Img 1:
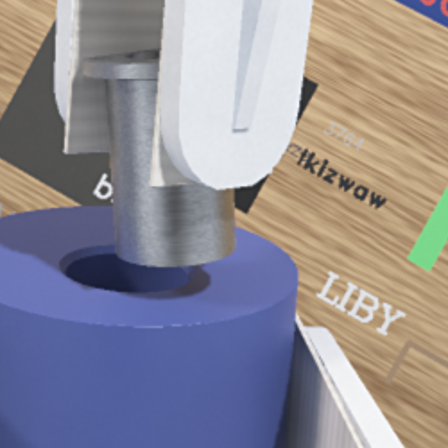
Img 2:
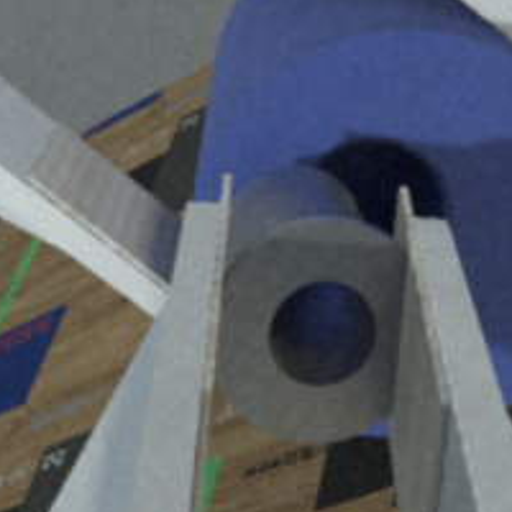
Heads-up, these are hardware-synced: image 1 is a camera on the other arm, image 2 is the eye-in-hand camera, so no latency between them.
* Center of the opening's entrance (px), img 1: (127, 267)
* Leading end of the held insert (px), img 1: (176, 248)
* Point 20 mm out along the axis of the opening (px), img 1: (134, 139)
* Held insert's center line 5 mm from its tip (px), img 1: (174, 214)
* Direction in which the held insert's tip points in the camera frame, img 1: [0.06, 0.99, 0.09]
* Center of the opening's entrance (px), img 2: (371, 215)
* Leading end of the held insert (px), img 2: (291, 234)
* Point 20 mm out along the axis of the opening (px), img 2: (382, 287)
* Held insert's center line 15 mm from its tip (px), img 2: (306, 283)
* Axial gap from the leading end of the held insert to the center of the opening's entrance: 6 mm
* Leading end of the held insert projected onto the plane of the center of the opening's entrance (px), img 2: (291, 214)
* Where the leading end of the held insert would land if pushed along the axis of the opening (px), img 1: (173, 287)
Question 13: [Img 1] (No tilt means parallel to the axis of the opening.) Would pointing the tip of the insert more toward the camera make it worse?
Yes
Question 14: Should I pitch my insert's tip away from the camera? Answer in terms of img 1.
Yes.
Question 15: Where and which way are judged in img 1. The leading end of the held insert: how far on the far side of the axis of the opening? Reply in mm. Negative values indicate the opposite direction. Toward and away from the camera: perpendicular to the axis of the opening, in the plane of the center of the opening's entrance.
-7
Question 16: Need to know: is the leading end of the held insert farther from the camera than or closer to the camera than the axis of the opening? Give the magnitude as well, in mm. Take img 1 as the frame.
7 mm closer
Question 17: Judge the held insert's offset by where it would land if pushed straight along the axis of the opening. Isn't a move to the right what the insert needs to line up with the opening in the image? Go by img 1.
No
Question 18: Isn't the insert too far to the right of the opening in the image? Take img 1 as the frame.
Yes
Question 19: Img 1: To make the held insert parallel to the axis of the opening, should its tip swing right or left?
Left
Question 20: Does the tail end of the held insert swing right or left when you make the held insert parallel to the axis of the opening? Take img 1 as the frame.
Right
